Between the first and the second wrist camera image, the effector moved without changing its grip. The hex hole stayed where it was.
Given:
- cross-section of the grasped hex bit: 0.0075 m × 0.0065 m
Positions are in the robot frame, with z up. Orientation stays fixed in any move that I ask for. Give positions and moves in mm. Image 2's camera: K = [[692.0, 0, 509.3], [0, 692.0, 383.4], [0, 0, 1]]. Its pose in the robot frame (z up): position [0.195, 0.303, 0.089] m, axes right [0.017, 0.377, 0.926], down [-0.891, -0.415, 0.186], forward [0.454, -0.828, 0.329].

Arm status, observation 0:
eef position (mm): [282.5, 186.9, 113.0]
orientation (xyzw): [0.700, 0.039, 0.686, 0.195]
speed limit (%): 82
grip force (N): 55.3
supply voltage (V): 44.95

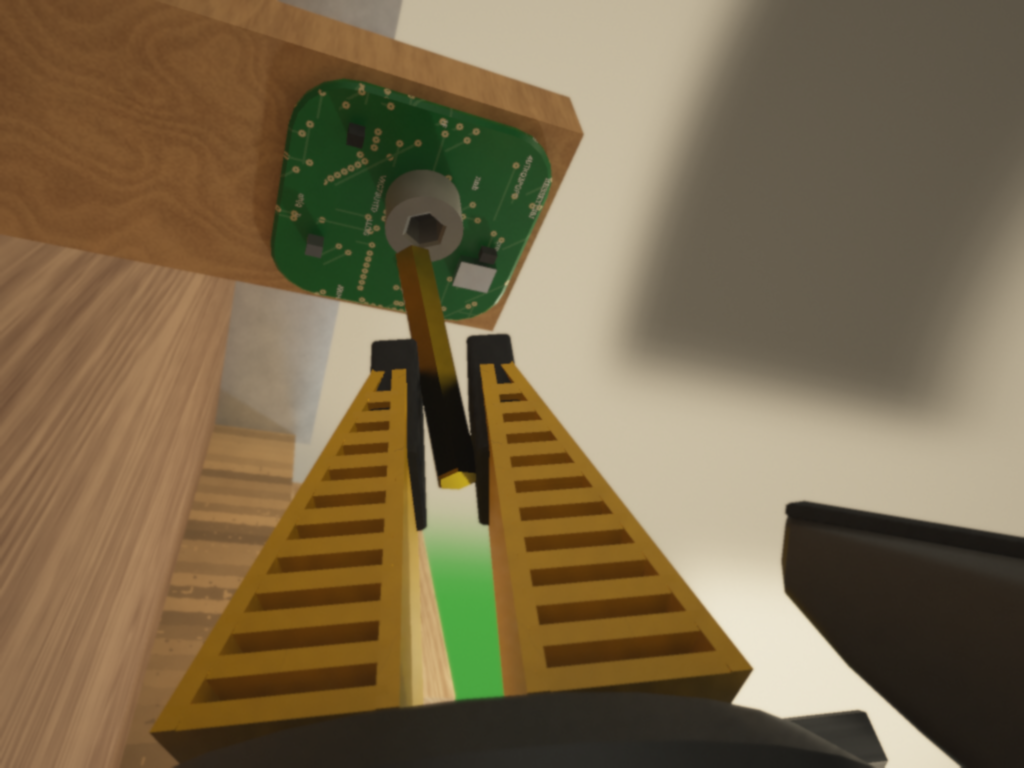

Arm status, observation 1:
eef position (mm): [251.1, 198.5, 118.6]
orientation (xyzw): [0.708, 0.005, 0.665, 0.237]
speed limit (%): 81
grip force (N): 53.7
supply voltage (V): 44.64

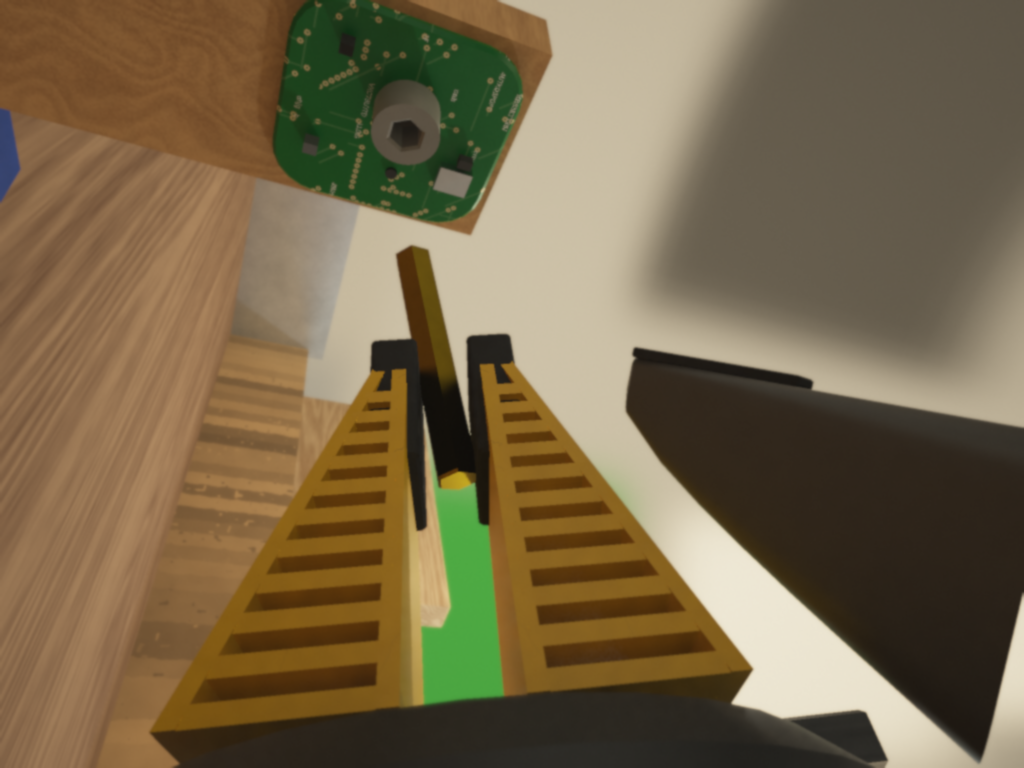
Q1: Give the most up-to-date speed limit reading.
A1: 81%
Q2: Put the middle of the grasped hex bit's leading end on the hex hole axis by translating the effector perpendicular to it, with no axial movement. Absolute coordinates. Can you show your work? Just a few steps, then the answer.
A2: Now at [251.1, 198.5, 118.6]
Move by [0.2, 0.9, -3.1]
x: 251.1 + 0.2 = 251.3
y: 198.5 + 0.9 = 199.4
z: 118.6 - 3.1 = 115.5
Answer: [251.3, 199.4, 115.5]
